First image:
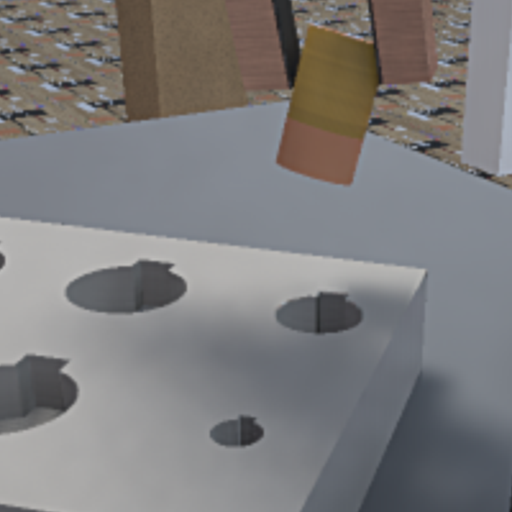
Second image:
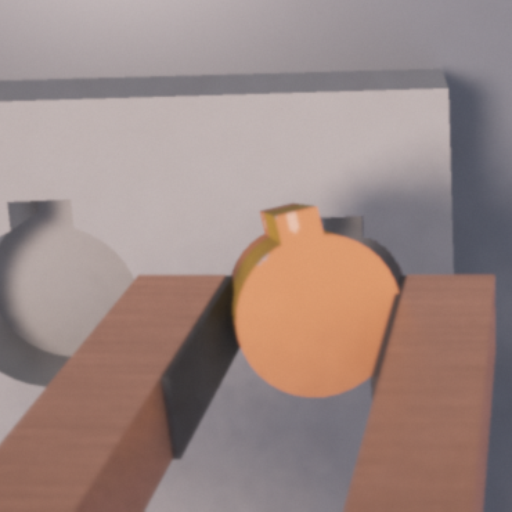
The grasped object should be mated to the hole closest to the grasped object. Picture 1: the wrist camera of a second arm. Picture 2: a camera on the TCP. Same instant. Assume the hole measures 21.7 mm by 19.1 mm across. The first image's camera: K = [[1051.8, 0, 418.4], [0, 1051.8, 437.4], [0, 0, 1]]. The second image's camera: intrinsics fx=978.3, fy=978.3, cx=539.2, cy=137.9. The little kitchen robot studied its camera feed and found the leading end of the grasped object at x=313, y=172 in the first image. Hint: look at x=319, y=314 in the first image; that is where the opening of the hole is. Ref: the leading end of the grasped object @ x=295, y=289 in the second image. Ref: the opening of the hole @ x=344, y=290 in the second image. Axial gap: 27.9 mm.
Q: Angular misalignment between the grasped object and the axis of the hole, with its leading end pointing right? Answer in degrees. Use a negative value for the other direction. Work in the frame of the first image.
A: -15
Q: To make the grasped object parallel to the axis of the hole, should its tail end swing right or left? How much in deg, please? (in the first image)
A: left, 15 degrees
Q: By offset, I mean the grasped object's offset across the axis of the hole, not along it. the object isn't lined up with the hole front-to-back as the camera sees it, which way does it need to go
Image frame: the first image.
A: forward, toward the camera
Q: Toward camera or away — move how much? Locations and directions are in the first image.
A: 11 mm toward the camera.
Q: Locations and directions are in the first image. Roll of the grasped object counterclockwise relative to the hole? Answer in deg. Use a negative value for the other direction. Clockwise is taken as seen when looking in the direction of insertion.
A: 10
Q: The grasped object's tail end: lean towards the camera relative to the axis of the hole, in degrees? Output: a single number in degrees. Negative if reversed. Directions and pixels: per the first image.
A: -10
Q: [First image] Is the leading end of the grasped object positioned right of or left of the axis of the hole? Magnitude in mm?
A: left, 1 mm
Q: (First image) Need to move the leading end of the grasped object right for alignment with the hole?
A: yes
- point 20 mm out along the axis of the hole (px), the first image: x=319, y=226
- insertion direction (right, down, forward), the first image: [-0.05, 0.85, 0.52]
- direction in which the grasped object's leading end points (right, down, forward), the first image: [-0.29, 0.90, 0.33]
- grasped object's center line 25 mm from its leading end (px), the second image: x=316, y=311
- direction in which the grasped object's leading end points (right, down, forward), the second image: [-0.33, 0.05, 0.94]
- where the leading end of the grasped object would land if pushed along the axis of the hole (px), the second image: x=314, y=230
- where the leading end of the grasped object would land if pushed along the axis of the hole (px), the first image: x=314, y=293
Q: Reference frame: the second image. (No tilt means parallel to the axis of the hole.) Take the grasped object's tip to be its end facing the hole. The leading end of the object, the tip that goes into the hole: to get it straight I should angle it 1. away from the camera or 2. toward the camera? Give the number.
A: 2
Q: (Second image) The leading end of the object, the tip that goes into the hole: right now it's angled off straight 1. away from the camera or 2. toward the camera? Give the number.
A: 1
